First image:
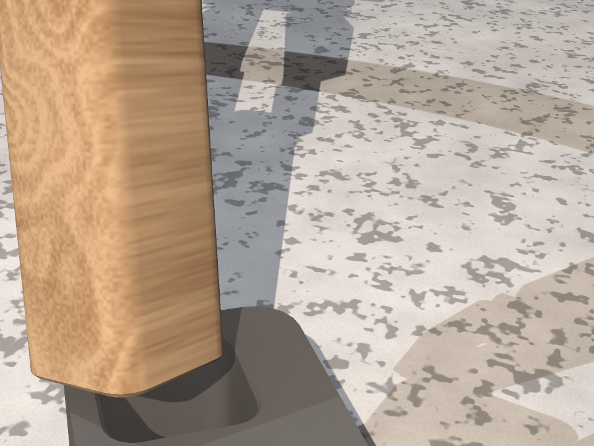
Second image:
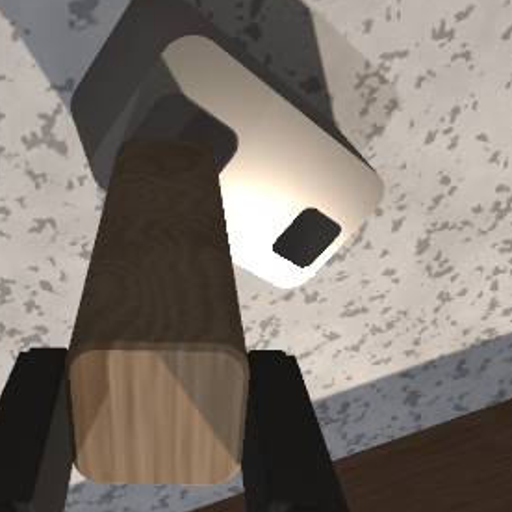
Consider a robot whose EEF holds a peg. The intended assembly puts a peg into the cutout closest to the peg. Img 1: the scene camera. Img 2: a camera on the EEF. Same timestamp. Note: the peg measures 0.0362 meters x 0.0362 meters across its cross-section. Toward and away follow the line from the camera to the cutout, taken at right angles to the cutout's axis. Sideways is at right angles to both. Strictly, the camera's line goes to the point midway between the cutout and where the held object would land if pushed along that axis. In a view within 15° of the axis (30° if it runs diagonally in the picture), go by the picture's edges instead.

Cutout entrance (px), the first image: [173, 381]
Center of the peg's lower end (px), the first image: [129, 365]
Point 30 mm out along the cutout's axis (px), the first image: [171, 279]
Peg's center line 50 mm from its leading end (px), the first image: [112, 158]
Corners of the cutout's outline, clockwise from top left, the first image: [89, 349], [226, 329], [265, 416], [109, 444]
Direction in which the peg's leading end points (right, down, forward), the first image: [0.05, 0.98, 0.17]
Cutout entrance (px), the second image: [177, 156]
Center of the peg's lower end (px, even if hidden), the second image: [165, 189]
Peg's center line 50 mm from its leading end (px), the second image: [163, 243]
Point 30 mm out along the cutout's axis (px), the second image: [200, 199]
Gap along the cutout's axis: 7.4 mm
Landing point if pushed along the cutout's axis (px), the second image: [161, 179]
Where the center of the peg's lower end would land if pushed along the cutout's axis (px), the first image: [130, 389]
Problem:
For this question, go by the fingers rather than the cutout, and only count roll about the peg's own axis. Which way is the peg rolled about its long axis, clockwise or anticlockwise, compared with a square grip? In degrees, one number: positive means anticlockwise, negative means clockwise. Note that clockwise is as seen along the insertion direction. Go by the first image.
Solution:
0.0
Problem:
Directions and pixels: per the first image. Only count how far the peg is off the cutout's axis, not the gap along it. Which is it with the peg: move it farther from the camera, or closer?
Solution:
Move it farther from the camera, 2.1 mm.
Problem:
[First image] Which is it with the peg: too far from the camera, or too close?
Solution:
Too close to the camera, 2.1 mm.
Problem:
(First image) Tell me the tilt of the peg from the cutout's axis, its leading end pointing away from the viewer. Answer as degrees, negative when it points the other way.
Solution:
-19.4
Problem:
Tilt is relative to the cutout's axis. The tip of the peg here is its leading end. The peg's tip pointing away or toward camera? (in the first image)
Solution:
toward
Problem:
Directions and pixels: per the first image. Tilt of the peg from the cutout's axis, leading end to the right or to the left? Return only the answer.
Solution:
Right
